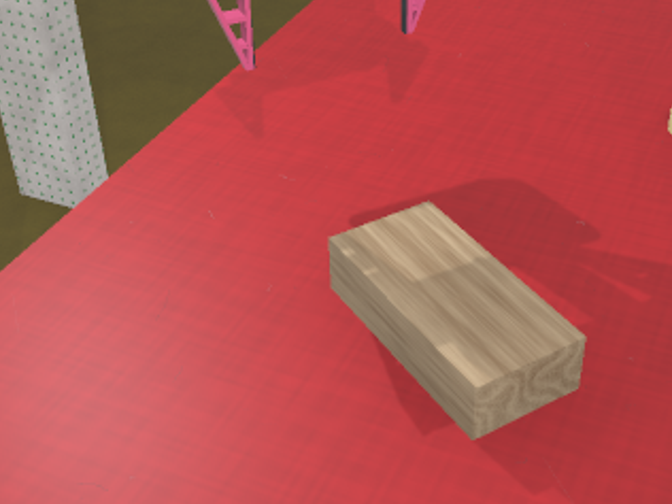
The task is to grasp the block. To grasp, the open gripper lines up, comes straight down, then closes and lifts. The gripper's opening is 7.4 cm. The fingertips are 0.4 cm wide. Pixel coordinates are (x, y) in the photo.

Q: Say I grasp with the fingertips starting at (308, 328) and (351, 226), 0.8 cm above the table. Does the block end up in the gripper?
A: No.
